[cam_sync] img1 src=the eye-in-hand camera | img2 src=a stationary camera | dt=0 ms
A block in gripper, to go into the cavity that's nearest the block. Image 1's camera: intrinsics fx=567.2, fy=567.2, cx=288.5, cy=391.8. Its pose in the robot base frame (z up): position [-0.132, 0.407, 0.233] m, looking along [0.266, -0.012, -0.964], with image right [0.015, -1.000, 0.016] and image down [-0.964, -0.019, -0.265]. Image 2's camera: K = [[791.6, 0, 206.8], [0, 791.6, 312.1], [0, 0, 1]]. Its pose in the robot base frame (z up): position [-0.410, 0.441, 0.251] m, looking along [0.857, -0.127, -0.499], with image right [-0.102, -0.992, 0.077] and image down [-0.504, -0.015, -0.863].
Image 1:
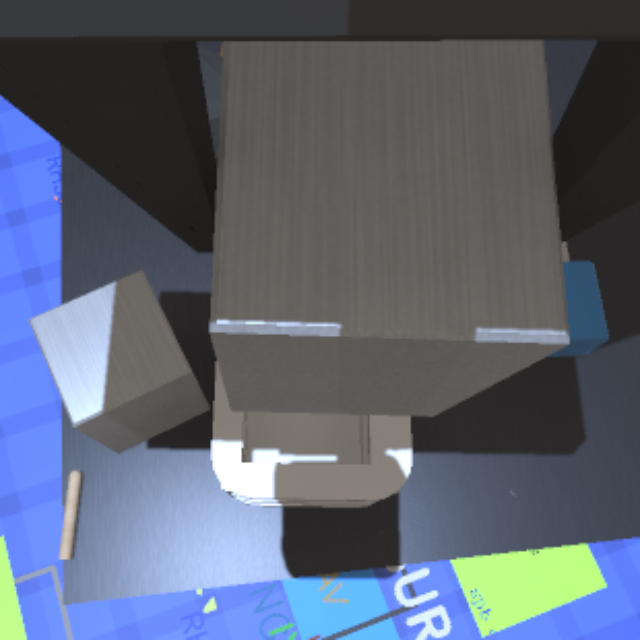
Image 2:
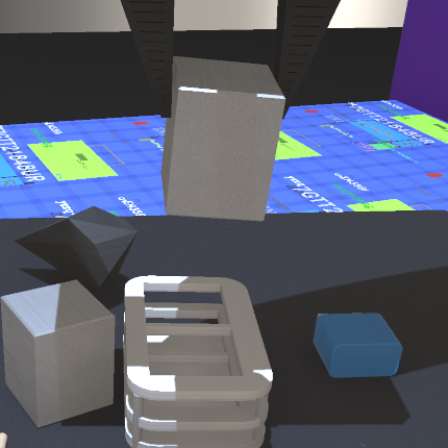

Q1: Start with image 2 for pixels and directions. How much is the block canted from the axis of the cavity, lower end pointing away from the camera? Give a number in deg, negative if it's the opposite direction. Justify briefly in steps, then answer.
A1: If it were straight, the block would be seen about 68° from end-on
It's seen about 65° from end-on
Its upper end leans 68 - 65 = 3° nearer to the camera, so its lower end points further from the camera
=> +3
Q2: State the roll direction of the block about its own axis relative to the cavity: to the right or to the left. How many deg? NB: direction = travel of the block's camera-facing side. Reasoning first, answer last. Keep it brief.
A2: Across its lower end, its midline runs from [165, 194] to [254, 200]
Matched to the cavity, that would run from [165, 194] to [254, 200]
So it's rolled about 0°
=> 0 deg
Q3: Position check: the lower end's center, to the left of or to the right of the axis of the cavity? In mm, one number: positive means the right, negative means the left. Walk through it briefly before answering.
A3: Lower end at [210, 197], cavity at [192, 350]
Gap along the axis ≈ 82.4 mm
Pushed straight in, it lands at [196, 353]
Its miss has a component of 4.4 px to the right
Scale that way ≈ 2.02 px/mm
Offset = 4.4 / 2.02 = 2.2 mm
=> +2.2
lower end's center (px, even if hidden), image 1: [332, 318]
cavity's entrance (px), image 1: [306, 400]
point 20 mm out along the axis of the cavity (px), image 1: [309, 385]
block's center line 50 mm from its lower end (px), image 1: [382, 190]
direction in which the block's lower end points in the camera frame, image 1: [-0.05, 0.20, 0.98]
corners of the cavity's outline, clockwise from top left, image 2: [146, 326], [231, 327], [243, 376], [149, 375]
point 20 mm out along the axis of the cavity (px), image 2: [195, 315]
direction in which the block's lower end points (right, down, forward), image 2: [-0.12, 0.83, 0.55]
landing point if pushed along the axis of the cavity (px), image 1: [311, 409]
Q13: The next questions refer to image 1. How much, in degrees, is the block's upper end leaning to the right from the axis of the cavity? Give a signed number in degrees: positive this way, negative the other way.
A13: +2
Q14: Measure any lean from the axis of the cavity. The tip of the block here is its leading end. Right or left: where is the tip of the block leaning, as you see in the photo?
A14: left
